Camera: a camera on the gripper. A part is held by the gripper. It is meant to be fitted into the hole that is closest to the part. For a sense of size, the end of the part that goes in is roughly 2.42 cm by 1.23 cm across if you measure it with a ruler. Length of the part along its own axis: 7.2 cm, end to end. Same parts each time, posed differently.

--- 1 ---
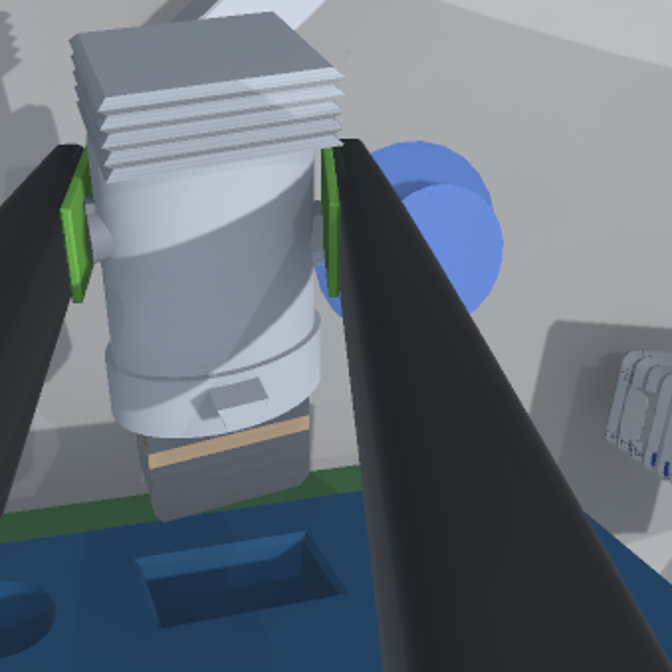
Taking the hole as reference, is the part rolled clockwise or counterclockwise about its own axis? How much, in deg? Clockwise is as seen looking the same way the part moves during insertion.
Clockwise, 1°

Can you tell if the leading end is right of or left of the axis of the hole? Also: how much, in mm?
Left, 3.1 mm

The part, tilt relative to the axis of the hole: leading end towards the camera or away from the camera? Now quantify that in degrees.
Away, 16°
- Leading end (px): (223, 478)
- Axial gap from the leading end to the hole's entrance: 13.1 mm

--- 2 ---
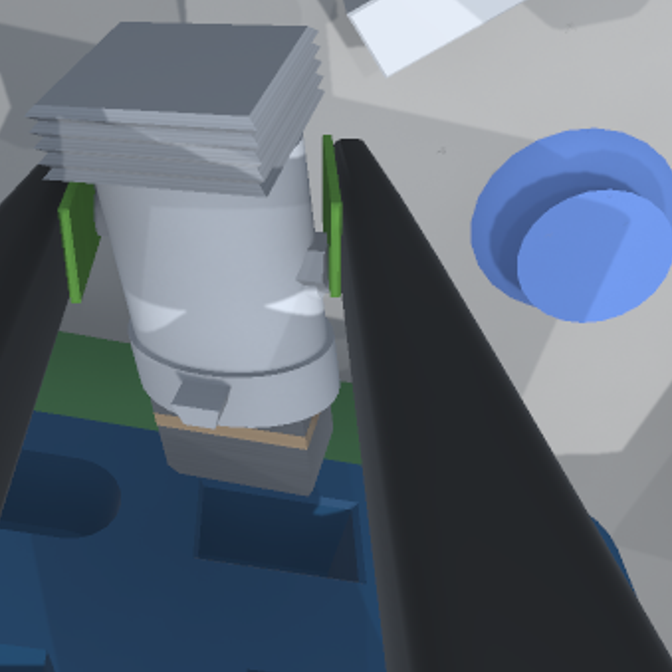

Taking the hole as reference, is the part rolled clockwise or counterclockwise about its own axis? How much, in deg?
Clockwise, 18°

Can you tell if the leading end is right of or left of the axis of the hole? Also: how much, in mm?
Left, 7.9 mm

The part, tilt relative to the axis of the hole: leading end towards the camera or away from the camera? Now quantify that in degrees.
Away, 10°
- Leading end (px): (253, 457)
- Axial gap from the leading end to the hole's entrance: 15.8 mm

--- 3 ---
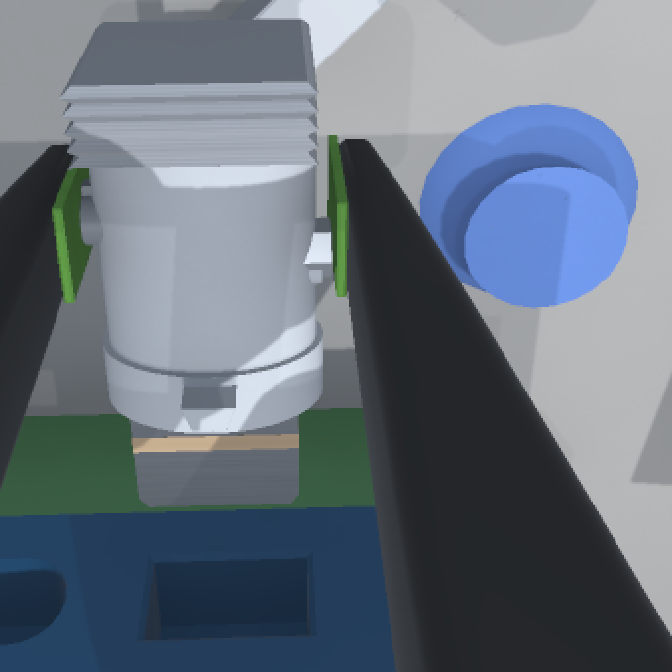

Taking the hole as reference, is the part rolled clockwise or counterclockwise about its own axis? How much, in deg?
0°

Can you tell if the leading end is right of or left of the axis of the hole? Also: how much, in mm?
0.0 mm

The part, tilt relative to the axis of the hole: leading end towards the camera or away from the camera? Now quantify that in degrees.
0°
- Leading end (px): (221, 478)
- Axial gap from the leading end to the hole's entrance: 26.4 mm

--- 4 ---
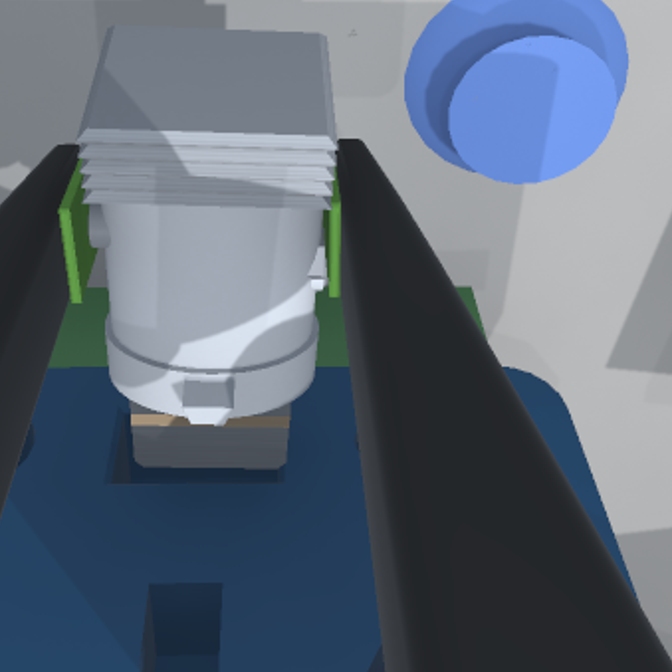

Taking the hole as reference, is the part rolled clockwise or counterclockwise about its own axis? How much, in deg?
0°

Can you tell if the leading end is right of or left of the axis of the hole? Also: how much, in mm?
Right, 2.4 mm

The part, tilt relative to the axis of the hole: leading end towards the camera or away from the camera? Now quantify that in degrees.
Away, 6°
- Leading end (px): (212, 439)
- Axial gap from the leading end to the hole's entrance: 2.4 mm

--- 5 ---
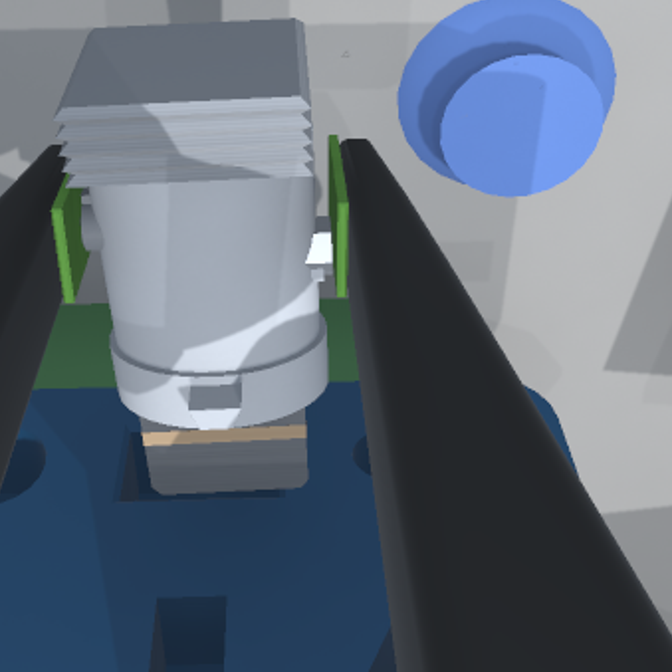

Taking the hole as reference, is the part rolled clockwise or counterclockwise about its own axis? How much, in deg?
0°

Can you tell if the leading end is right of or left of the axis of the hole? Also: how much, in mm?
Right, 5.1 mm

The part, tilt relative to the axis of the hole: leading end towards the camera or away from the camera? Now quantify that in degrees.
Towards, 1°
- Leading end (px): (232, 463)
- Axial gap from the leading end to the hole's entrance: 10.8 mm

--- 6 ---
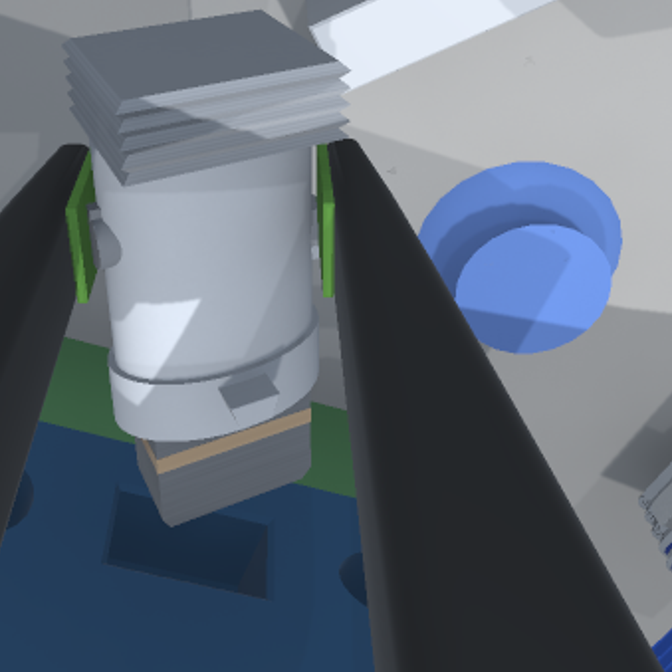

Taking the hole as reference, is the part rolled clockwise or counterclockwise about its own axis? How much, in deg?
Counterclockwise, 24°
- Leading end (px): (224, 478)
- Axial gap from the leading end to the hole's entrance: 19.0 mm

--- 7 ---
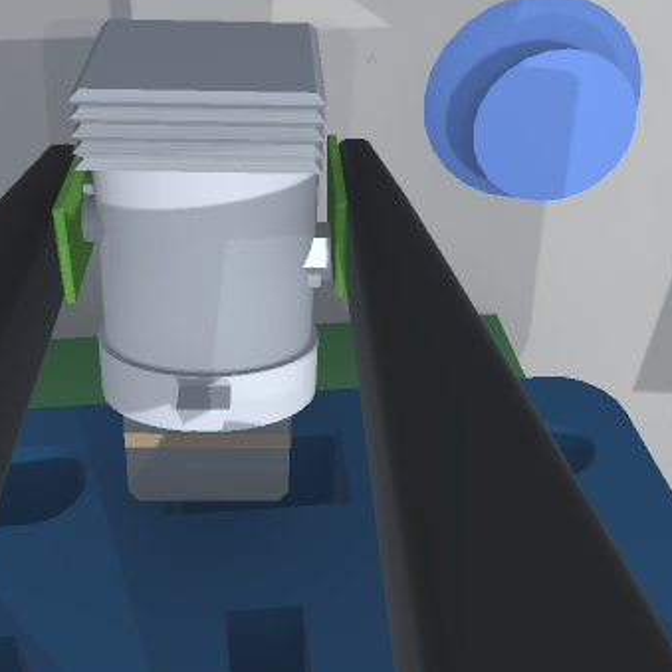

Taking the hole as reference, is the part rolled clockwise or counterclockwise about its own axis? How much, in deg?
Clockwise, 3°

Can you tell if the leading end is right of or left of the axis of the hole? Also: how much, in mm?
Left, 7.4 mm

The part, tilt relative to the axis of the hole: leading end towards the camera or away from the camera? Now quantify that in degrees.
Away, 2°
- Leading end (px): (211, 473)
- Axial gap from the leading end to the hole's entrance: 2.8 mm

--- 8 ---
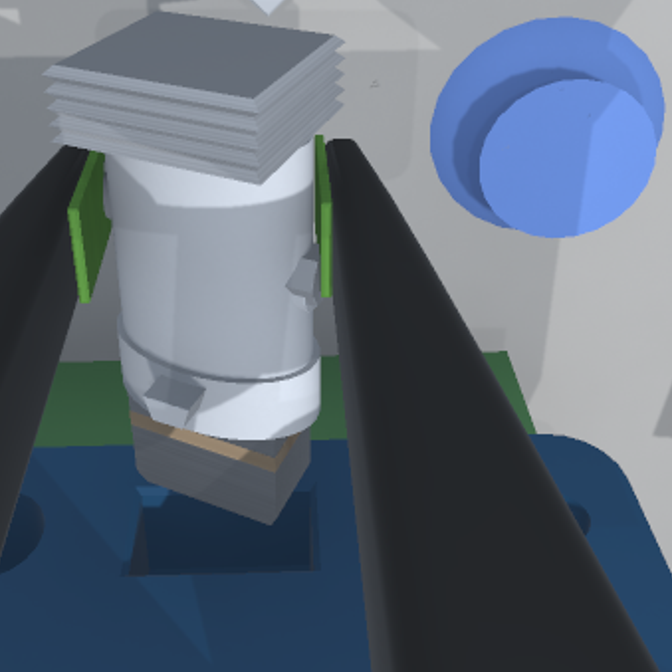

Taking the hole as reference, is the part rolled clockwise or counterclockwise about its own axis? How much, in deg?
Clockwise, 26°

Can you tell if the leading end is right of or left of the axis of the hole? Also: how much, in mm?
Right, 0.6 mm

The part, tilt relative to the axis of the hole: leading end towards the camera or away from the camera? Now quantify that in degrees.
0°
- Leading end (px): (224, 478)
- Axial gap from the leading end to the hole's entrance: 4.0 mm
